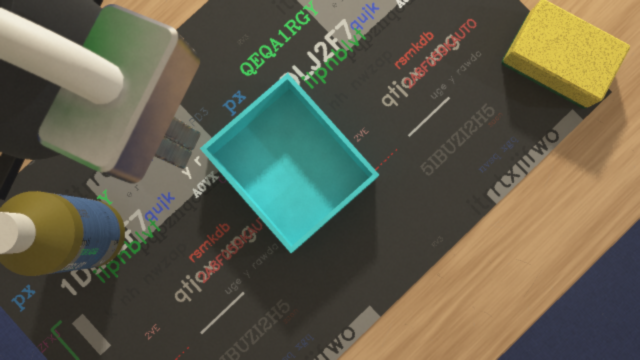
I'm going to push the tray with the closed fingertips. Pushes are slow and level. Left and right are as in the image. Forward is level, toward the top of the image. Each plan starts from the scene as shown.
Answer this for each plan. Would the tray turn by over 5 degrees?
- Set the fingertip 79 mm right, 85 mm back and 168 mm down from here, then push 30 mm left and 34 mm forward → Yes.
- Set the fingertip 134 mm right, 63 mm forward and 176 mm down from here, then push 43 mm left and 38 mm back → No.
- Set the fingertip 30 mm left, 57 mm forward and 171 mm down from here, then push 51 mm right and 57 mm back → Yes.
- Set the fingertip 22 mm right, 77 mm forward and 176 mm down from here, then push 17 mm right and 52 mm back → Yes.
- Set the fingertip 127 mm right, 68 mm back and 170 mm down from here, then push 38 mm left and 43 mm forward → No.
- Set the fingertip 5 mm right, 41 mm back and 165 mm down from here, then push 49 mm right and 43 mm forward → No.
